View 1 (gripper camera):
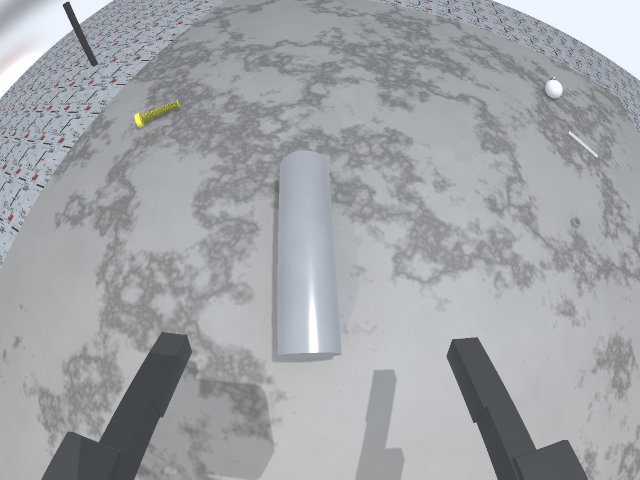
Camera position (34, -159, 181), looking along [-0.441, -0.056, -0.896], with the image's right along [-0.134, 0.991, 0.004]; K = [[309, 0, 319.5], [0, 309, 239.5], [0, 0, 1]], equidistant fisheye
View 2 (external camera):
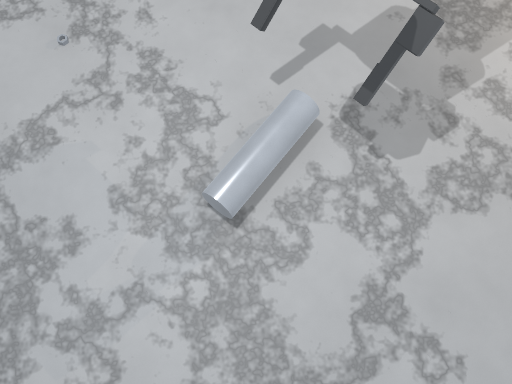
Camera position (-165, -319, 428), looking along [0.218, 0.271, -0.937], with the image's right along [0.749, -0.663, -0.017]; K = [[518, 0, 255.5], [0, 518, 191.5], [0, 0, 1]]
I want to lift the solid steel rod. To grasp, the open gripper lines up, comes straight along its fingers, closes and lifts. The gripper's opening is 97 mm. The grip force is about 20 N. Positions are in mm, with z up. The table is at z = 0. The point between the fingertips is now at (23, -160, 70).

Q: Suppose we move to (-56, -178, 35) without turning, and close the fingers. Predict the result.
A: It slips out as the fingers close.

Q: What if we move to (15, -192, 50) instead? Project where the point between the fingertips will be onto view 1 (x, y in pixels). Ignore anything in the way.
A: (248, 328)

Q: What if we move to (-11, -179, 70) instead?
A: (284, 258)

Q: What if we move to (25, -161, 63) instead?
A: (316, 358)

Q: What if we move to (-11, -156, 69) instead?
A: (340, 268)
